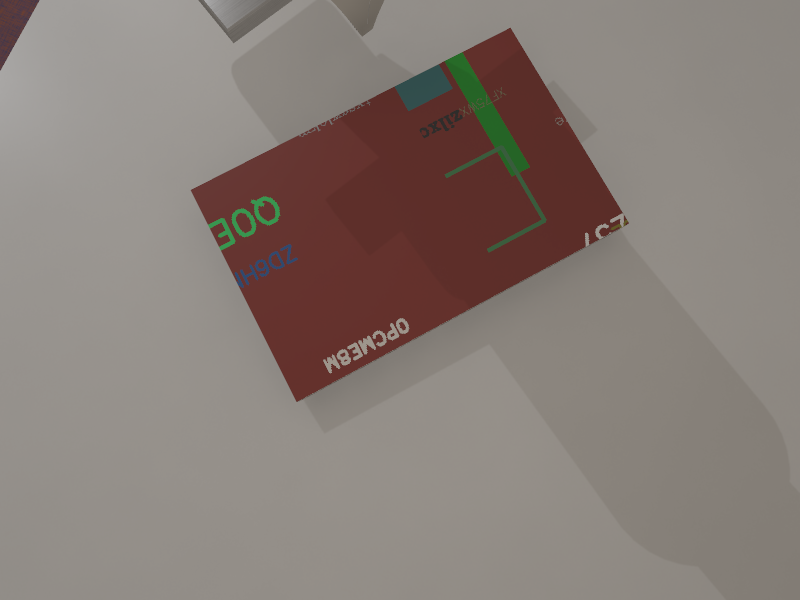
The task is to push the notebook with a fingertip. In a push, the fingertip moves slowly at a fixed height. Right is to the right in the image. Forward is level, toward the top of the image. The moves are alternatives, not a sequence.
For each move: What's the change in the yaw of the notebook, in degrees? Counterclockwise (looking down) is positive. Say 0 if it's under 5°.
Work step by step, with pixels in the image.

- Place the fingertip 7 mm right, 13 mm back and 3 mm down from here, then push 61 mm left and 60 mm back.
Center of mass: (408, 211)
Path: (380, 64) to (226, 205)
Looking along the push, its line passes 52 mm right of the center of mass.
Pushing on the right turns it counterclockwise.
Answer: 7

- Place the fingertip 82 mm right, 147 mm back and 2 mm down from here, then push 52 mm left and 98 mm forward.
Center of mass: (408, 211)
Path: (579, 395) to (437, 146)
Looking along the push, its line passes 23 mm right of the center of mass.
Pushing on the right turns it counterclockwise.
Answer: 33
